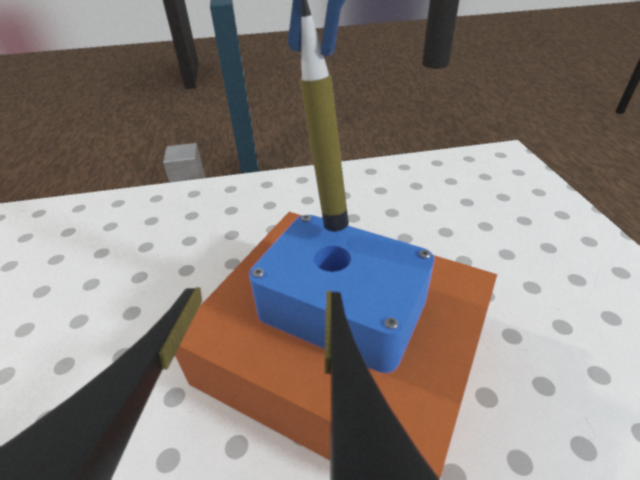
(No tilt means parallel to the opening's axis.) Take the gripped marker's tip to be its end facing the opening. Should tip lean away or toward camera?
away
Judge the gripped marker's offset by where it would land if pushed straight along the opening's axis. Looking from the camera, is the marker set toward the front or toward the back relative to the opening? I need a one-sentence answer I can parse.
It is set toward the back.
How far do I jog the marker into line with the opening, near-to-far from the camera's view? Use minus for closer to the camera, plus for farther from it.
-15 mm
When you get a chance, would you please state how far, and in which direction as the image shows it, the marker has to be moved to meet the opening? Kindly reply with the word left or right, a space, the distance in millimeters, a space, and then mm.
left 2 mm
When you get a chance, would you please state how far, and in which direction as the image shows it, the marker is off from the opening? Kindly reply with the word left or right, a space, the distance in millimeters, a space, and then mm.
right 2 mm
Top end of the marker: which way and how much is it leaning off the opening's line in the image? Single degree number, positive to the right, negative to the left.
-6°
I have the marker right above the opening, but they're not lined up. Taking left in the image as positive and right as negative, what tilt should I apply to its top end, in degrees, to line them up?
-6°
